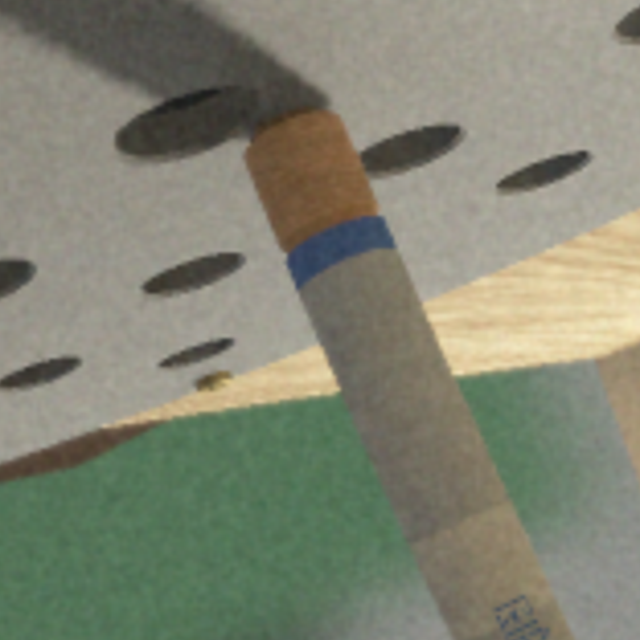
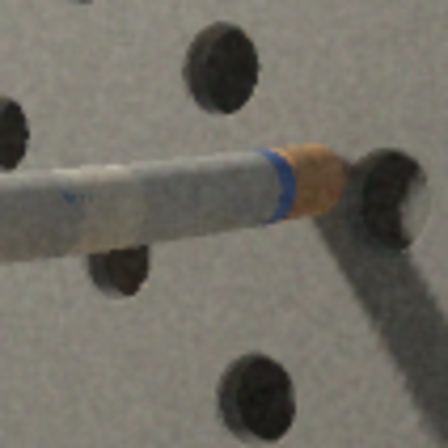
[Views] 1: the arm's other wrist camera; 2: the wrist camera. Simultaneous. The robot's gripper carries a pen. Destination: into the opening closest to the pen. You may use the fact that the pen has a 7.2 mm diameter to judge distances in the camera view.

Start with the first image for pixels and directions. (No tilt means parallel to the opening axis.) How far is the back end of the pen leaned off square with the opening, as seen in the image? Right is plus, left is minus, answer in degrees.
4°
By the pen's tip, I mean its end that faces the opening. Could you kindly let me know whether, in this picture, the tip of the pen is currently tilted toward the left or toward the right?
The tip is tilted toward the left.
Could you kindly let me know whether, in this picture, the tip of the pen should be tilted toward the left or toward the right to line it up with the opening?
The tip should be tilted toward the right.
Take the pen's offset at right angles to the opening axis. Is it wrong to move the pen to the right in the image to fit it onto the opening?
Yes
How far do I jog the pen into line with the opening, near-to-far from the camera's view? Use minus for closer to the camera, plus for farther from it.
-4.9 mm
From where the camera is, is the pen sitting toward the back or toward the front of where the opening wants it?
back
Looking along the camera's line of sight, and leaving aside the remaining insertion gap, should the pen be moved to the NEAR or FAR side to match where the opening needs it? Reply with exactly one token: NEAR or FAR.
NEAR
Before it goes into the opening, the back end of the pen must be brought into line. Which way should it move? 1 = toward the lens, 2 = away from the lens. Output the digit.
2
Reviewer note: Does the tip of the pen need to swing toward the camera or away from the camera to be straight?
The tip needs to swing 2° toward the camera.
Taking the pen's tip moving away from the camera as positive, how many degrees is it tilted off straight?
2°
